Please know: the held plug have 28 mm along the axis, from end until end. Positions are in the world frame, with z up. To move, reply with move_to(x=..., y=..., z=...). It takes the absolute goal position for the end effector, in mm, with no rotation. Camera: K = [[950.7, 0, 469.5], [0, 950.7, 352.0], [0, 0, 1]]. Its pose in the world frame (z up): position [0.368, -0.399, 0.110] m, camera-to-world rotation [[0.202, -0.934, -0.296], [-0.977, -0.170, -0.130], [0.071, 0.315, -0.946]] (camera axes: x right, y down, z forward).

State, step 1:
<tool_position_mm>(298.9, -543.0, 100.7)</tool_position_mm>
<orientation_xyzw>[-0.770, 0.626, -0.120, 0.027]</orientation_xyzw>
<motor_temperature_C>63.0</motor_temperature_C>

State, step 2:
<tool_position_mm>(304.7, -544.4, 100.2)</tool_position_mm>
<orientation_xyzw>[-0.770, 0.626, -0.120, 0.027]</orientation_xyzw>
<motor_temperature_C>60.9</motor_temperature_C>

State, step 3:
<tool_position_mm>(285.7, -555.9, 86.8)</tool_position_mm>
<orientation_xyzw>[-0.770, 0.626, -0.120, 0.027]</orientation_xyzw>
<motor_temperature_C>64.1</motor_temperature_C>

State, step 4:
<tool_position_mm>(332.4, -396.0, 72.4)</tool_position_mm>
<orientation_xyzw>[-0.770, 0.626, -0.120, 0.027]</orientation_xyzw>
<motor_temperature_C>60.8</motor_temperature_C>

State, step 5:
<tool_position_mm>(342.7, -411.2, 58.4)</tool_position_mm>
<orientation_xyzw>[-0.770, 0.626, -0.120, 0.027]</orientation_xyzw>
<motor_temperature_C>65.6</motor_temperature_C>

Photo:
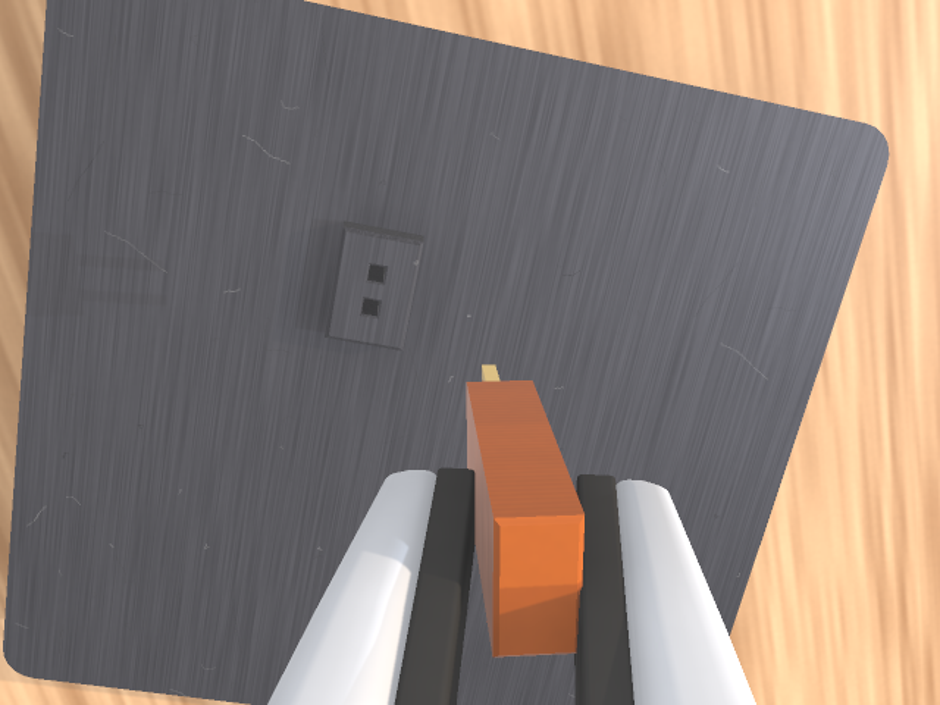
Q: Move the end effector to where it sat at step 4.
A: move_to(x=332.4, y=-396.0, z=72.4)

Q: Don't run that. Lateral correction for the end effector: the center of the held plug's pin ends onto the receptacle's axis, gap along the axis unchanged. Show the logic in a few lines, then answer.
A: Now at (342.7, -411.2, 58.4)
Move by (0.3, 9.6, 0.0)
x: 342.7 + 0.3 = 343.0
y: -411.2 + 9.6 = -401.6
z: 58.4 + 0.0 = 58.4
So: move_to(x=343.0, y=-401.6, z=58.4)

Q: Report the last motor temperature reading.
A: 65.6 C

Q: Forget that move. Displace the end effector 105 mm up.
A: move_to(x=342.7, y=-411.2, z=163.4)
